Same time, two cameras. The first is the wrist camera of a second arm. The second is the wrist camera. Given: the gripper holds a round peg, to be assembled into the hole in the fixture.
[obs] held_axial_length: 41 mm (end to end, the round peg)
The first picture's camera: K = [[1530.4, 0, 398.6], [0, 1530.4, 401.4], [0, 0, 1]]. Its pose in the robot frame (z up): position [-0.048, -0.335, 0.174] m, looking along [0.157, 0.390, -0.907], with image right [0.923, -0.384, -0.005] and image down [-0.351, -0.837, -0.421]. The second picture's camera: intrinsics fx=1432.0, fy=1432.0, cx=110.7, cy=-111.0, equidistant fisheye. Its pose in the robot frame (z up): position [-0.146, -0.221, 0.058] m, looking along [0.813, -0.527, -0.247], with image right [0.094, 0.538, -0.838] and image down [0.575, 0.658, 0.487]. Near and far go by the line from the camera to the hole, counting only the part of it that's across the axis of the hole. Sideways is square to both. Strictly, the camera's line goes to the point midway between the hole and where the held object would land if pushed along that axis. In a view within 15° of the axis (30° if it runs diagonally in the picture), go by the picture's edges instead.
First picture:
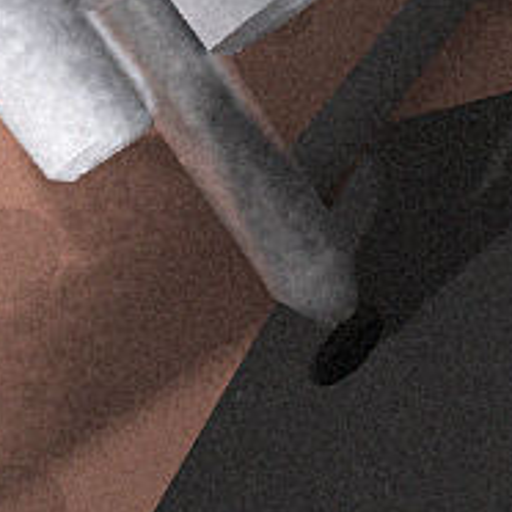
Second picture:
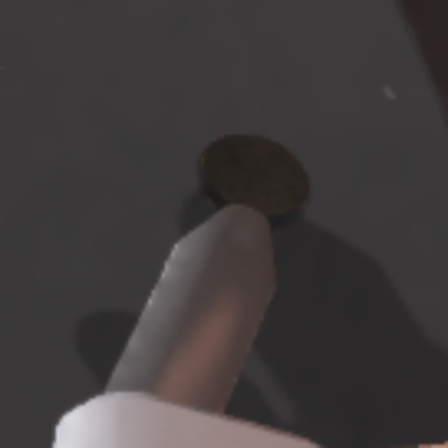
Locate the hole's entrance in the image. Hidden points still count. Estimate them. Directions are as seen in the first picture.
(346, 345)
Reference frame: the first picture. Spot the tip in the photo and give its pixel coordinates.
(338, 312)
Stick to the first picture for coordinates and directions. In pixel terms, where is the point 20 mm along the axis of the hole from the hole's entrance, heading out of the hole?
(213, 225)
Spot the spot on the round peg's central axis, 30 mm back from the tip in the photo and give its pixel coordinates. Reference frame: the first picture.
(185, 79)
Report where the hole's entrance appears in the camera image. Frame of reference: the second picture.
(252, 182)
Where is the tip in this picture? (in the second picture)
(245, 221)
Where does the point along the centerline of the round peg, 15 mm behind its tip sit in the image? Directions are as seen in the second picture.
(186, 353)
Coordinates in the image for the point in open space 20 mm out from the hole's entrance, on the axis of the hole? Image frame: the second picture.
(184, 327)
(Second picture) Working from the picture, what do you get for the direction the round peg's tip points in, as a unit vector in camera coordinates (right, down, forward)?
[0.38, -0.60, 0.71]
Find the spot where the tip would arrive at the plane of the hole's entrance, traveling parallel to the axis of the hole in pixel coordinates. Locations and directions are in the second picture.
(254, 201)
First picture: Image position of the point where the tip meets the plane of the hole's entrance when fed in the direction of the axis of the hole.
(358, 329)
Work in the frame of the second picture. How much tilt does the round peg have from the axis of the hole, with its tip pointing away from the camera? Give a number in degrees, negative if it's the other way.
-13
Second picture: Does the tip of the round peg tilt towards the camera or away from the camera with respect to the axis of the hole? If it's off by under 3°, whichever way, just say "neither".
towards
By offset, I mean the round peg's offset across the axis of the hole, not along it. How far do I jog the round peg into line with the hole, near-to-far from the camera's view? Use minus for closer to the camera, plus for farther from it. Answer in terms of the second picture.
-1.9 mm
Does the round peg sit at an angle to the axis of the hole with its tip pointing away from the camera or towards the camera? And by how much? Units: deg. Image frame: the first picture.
away, 3°
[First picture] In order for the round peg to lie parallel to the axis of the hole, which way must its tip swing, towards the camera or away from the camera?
towards
